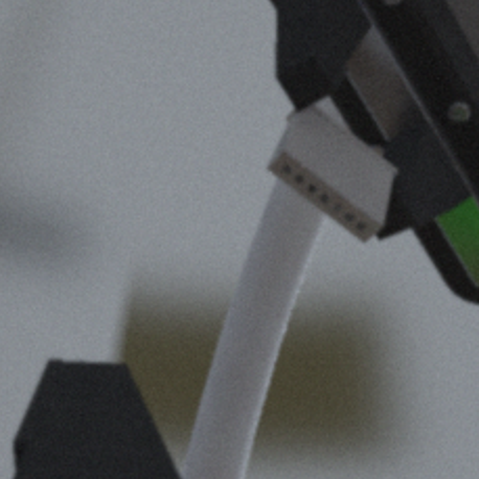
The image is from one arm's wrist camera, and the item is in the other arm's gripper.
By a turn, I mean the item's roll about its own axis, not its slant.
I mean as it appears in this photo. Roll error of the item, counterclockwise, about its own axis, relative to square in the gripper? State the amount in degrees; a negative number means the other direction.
19

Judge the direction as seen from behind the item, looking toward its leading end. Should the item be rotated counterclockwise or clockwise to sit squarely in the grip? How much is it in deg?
19 degrees counterclockwise

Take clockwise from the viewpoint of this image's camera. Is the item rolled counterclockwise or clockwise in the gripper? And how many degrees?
19 degrees counterclockwise

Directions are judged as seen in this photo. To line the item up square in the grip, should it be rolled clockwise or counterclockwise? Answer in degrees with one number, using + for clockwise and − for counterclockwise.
19
